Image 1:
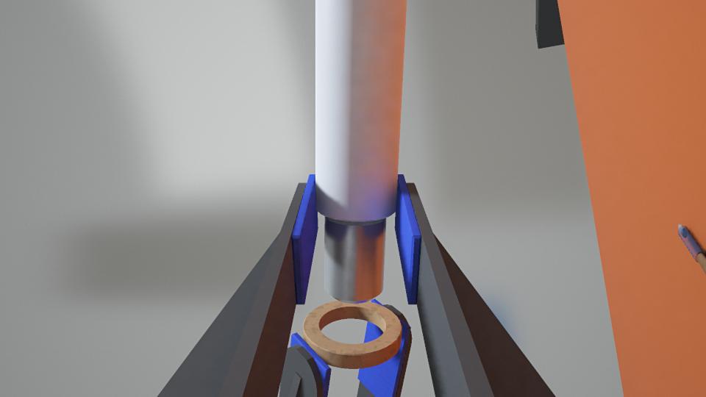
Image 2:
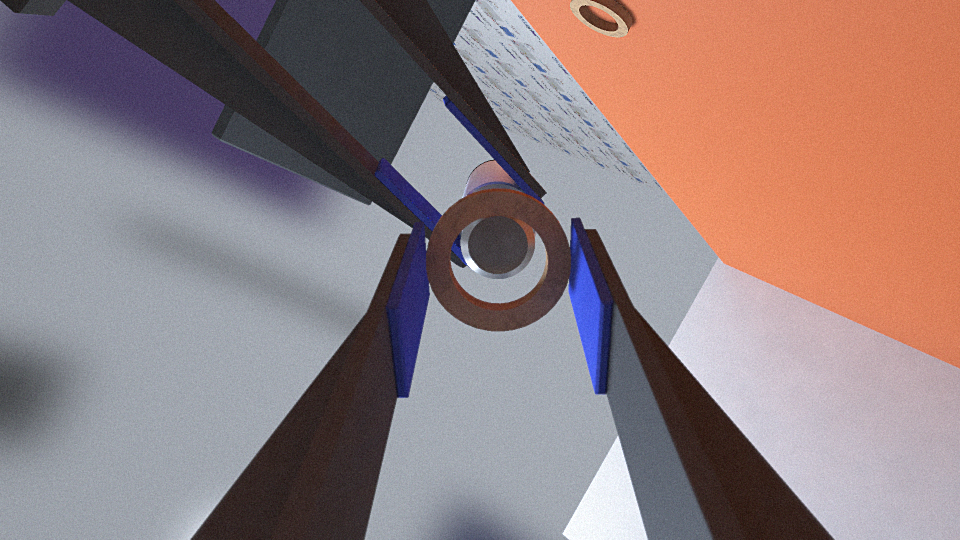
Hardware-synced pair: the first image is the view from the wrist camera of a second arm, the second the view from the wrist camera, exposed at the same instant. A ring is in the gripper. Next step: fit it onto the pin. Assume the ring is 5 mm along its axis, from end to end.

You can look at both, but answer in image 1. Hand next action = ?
It's lined up and straight, so push it straight on.
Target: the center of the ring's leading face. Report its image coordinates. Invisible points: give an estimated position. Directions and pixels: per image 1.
x=352, y=323
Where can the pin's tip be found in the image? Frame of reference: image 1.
x=353, y=291
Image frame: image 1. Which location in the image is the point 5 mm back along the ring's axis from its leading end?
x=352, y=336
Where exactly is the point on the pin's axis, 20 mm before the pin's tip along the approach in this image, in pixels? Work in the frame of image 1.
x=352, y=344
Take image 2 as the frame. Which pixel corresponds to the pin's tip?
x=497, y=245
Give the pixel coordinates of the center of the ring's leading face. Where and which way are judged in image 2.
x=498, y=258
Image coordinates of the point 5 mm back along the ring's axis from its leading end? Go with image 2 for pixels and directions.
x=498, y=263
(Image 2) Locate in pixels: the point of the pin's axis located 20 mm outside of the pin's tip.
x=498, y=267
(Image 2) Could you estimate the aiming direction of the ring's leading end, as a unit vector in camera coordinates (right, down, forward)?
[0.02, -0.28, 0.96]
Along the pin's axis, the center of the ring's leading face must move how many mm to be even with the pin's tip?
11.9 mm
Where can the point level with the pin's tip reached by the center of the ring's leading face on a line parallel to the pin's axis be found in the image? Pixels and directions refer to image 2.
x=497, y=245
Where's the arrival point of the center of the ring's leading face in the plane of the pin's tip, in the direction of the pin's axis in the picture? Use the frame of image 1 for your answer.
x=353, y=291
